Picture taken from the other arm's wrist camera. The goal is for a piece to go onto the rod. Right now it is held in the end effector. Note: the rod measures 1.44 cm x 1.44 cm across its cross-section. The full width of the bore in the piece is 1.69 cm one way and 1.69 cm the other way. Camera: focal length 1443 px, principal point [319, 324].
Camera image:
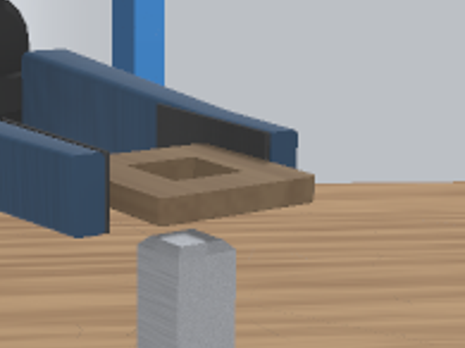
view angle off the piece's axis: 77°
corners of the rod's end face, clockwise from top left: [150, 235], [192, 228], [222, 239], [180, 246]

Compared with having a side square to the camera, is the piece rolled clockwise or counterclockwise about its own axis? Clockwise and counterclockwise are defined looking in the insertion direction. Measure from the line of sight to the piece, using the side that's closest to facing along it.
counterclockwise

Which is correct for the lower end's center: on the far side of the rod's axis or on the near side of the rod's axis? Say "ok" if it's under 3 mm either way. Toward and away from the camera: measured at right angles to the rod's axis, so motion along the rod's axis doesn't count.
ok
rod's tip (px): [186, 237]
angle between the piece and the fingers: 90°

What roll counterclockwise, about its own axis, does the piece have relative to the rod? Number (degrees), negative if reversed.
0
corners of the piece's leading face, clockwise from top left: [52, 187], [204, 167], [317, 202], [160, 227]
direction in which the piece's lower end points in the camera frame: [-0.04, 0.95, 0.31]
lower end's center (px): [184, 195]
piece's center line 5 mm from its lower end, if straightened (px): [184, 170]
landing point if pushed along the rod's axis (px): [183, 236]
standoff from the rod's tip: 8.5 mm

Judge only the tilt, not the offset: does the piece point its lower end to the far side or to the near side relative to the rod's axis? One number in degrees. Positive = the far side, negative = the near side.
0
